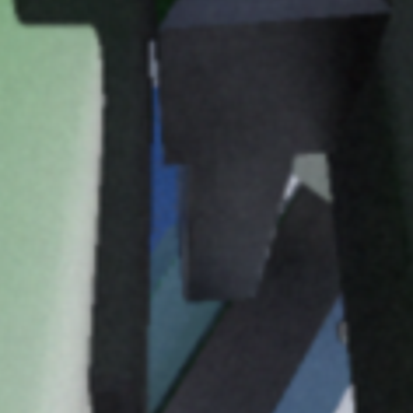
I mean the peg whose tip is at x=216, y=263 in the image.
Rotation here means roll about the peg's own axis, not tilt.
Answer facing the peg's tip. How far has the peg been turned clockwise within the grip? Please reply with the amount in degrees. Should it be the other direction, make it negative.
5
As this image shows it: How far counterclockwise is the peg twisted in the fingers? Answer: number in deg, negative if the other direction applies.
5
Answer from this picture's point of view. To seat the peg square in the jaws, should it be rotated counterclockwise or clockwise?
Clockwise
